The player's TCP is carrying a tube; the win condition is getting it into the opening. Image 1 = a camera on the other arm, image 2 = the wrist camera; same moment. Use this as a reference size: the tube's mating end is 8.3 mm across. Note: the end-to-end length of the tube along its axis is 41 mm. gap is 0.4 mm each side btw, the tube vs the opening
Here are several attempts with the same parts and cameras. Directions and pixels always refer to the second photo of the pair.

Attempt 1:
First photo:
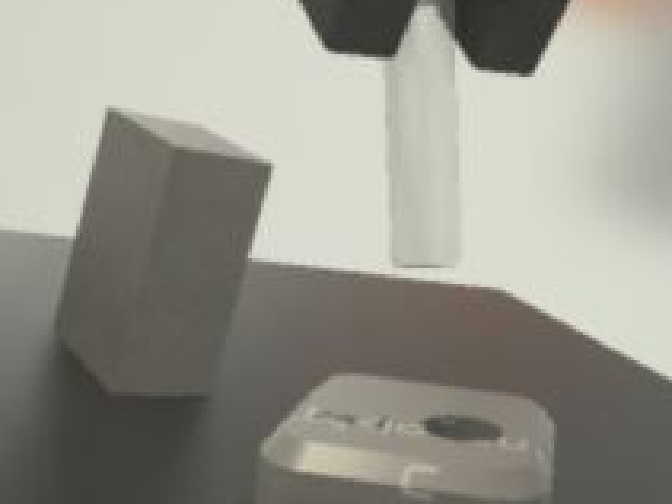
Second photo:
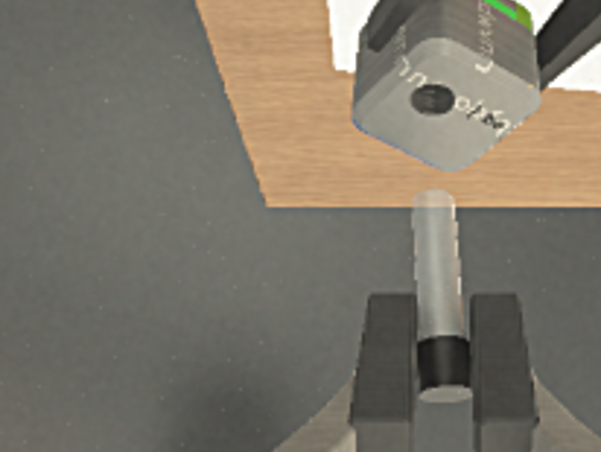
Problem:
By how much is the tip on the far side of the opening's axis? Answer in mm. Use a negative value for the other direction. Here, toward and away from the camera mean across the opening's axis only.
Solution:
11
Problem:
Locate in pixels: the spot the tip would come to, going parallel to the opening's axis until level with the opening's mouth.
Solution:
[433, 138]
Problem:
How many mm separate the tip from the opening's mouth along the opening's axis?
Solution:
16 mm

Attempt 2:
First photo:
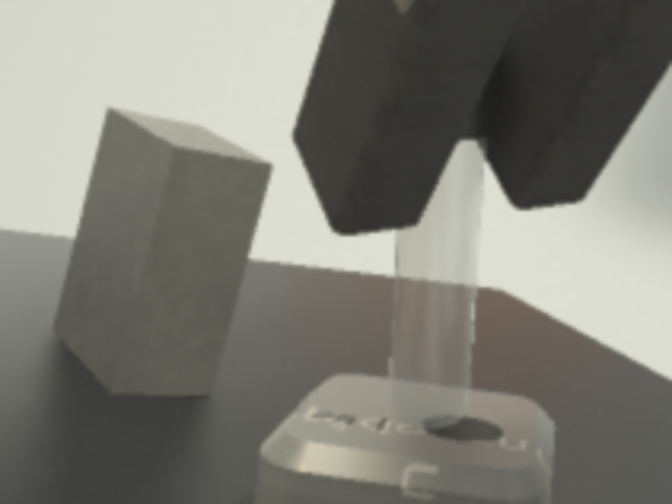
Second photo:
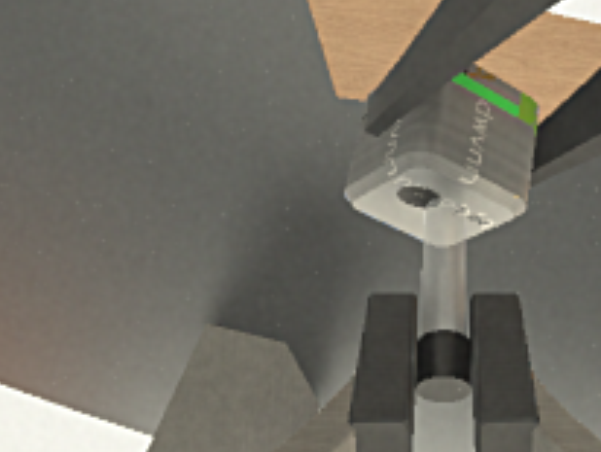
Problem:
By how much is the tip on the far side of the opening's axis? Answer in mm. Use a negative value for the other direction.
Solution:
-2
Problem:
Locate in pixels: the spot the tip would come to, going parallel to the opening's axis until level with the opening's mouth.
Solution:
[446, 197]
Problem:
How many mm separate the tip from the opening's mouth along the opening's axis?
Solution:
3 mm
